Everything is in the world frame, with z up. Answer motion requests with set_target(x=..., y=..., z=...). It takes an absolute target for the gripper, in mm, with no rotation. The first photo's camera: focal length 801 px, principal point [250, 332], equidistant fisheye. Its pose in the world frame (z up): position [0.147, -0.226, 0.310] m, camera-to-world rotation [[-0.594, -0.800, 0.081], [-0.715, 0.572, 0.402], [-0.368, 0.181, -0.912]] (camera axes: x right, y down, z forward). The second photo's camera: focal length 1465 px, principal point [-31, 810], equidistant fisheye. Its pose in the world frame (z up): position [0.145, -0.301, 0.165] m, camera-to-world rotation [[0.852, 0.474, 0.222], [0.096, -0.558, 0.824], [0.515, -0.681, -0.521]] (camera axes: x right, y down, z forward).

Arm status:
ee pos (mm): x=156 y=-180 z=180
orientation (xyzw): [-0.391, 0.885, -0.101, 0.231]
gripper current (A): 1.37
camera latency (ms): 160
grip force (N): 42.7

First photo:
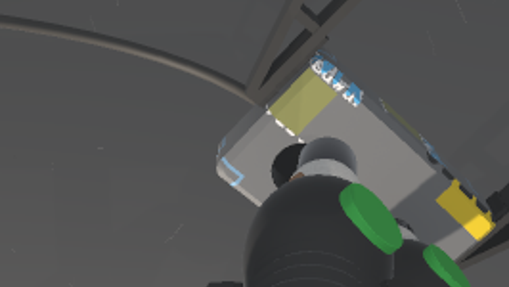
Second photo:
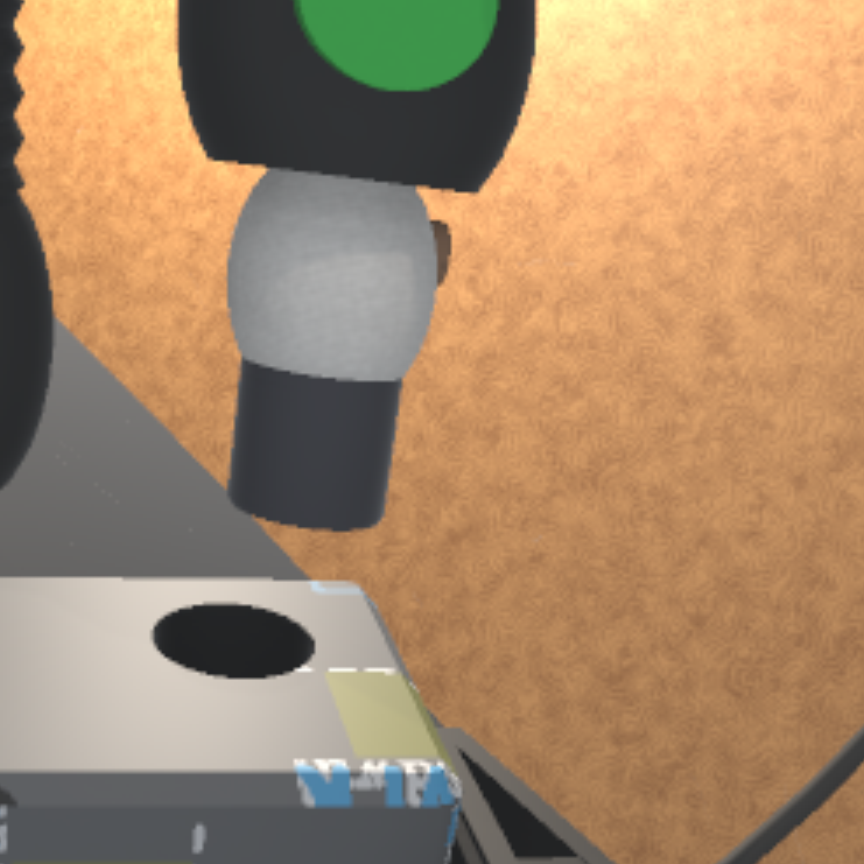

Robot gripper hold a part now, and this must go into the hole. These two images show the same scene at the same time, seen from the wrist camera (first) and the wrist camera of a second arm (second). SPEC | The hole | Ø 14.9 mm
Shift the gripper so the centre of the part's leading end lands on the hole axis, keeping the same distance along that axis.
set_target(x=153, y=-170, z=178)

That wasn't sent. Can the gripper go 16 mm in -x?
set_target(x=140, y=-180, z=180)
